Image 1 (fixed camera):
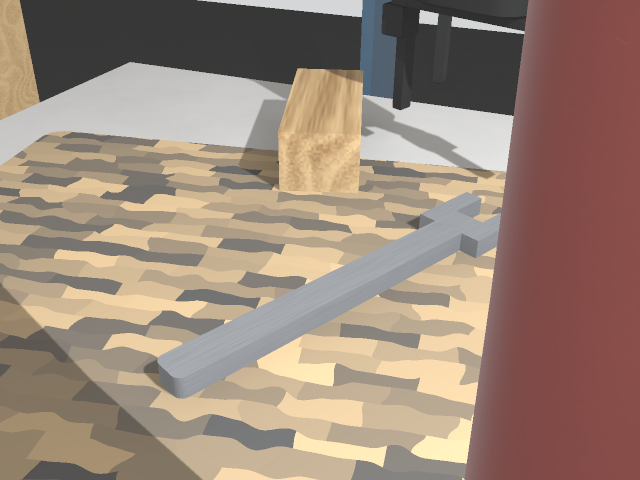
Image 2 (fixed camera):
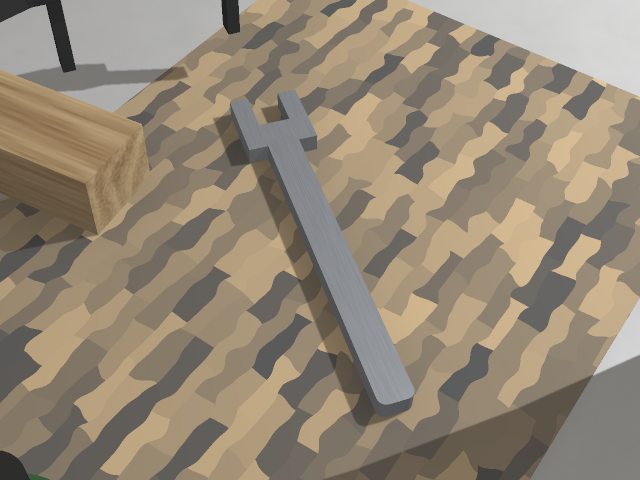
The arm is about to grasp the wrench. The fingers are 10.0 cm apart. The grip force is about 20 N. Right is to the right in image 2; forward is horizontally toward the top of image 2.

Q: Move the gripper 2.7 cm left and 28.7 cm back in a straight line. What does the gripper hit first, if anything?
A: The block
